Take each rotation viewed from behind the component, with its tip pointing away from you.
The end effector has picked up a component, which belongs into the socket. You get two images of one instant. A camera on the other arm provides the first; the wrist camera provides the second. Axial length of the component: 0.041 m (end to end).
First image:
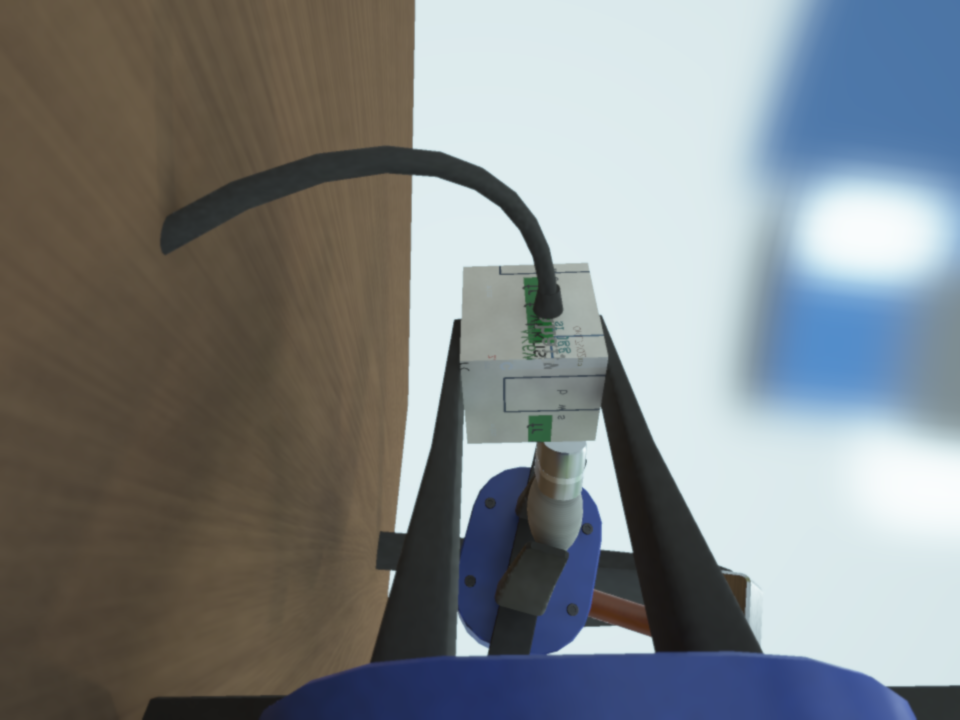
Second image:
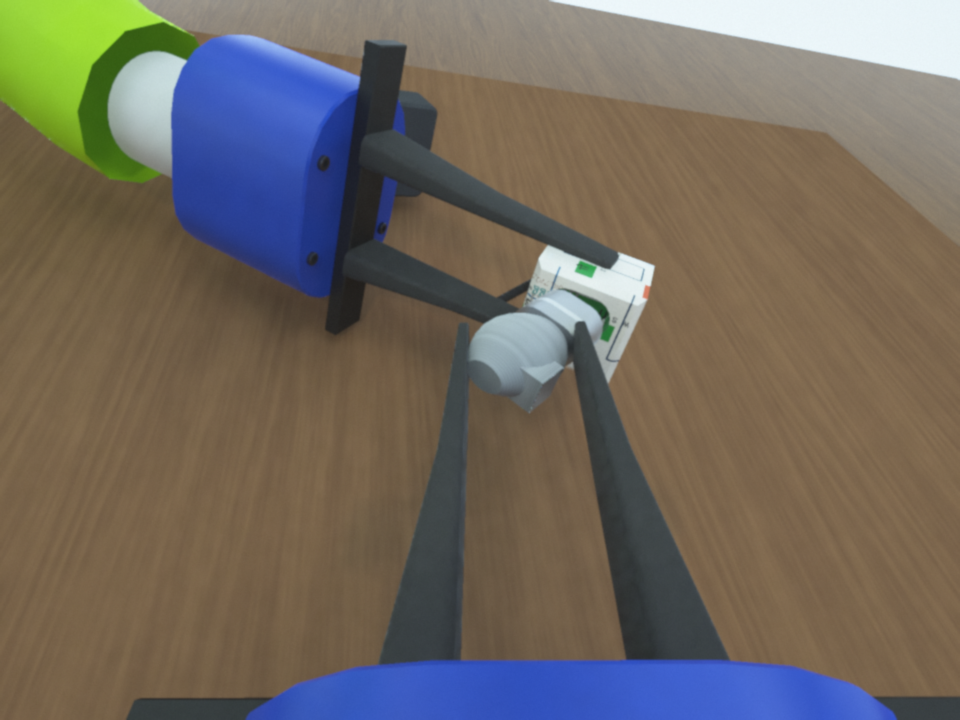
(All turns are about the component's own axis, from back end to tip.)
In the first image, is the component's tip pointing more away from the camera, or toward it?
toward

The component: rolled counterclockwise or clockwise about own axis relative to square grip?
clockwise

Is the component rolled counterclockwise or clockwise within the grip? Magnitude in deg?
clockwise, 21°
